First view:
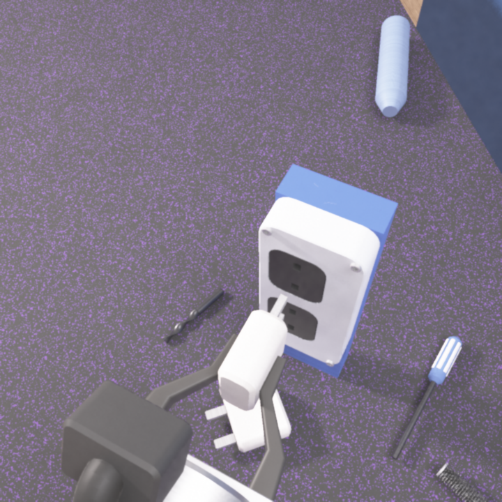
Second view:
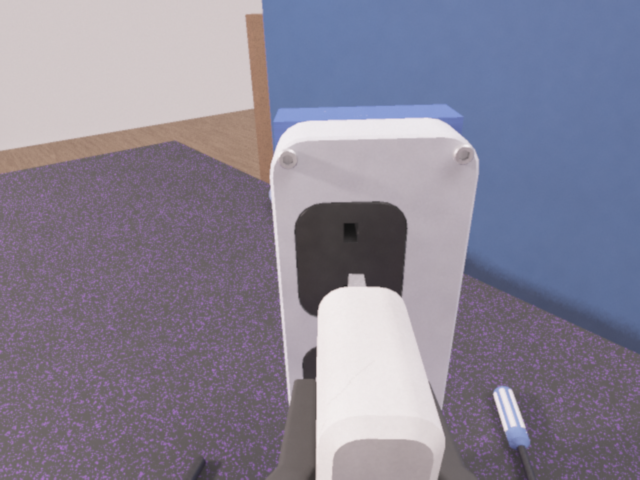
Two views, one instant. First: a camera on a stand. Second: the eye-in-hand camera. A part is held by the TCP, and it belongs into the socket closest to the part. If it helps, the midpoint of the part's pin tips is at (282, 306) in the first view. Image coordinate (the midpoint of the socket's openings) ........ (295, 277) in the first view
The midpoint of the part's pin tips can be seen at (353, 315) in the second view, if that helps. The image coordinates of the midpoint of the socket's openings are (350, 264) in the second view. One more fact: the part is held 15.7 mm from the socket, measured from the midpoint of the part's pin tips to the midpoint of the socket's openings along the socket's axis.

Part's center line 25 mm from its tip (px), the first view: (261, 344)
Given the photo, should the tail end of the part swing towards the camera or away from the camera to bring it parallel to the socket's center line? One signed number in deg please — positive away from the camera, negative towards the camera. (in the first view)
0
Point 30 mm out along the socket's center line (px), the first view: (271, 322)
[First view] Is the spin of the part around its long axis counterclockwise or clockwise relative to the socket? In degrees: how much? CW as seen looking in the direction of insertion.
3 degrees clockwise
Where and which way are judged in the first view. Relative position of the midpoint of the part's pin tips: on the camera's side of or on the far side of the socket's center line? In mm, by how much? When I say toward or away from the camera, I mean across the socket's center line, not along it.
7.4 mm to the far side
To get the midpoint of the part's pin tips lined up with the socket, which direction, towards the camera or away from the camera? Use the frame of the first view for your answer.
Towards
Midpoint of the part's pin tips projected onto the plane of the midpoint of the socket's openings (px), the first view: (294, 284)
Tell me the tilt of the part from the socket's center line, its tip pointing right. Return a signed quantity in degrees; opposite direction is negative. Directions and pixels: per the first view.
0
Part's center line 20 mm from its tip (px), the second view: (358, 365)
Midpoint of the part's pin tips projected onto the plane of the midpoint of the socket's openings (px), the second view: (349, 284)
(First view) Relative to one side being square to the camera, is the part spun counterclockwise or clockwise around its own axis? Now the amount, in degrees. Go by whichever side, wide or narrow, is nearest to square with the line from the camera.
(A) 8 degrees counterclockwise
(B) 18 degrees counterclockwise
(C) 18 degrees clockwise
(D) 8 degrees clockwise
A
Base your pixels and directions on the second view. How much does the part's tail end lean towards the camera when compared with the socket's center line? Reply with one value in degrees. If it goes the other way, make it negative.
0
